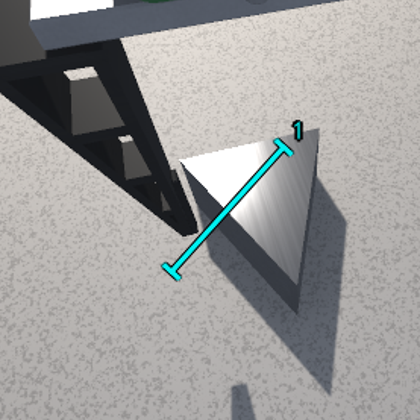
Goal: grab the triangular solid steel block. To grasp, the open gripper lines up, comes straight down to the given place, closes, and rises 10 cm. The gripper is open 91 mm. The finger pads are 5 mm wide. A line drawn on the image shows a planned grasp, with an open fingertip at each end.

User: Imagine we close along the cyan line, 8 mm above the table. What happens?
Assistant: It slips out of the fingers as they lift.
